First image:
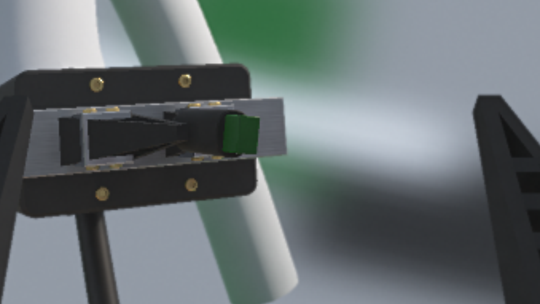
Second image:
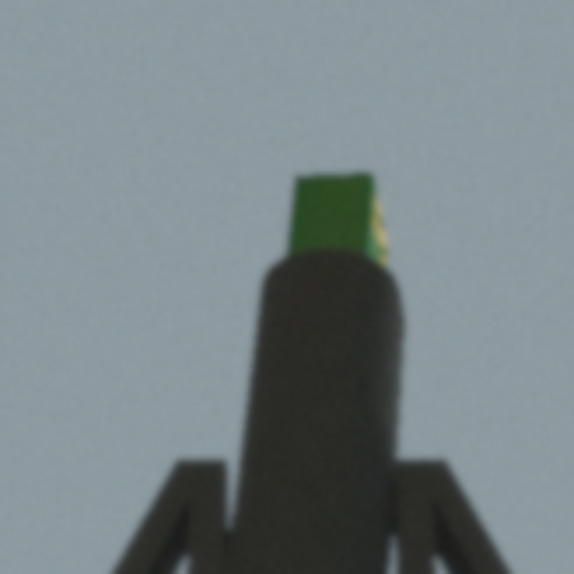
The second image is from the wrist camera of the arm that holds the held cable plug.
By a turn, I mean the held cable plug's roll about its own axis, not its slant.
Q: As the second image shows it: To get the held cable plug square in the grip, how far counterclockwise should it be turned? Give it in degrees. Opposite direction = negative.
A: -9
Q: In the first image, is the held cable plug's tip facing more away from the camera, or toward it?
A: Toward
